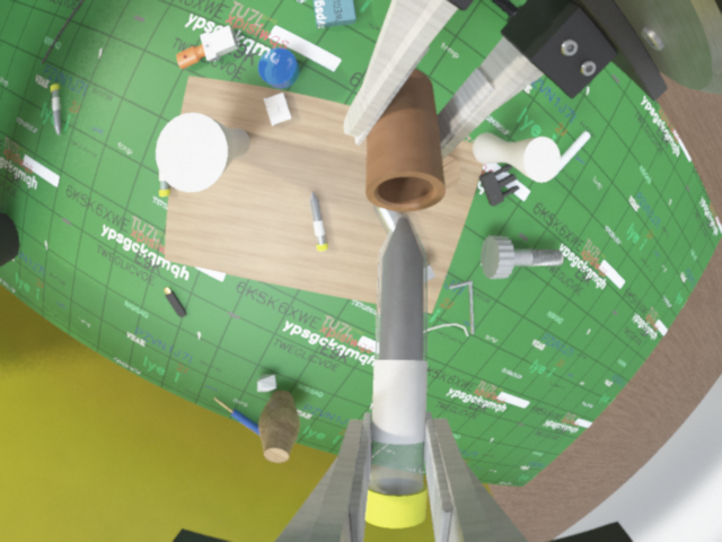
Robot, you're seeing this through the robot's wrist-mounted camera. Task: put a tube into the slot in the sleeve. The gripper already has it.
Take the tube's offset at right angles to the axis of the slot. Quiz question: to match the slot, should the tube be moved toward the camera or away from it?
Toward it
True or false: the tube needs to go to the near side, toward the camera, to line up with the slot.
True
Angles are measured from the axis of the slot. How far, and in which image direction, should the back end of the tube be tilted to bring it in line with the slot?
2° to the right
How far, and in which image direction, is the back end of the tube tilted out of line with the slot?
2° to the left
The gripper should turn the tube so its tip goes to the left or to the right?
So the tip goes to the left.
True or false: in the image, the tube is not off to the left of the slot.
False
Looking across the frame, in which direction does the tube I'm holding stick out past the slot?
To the left.
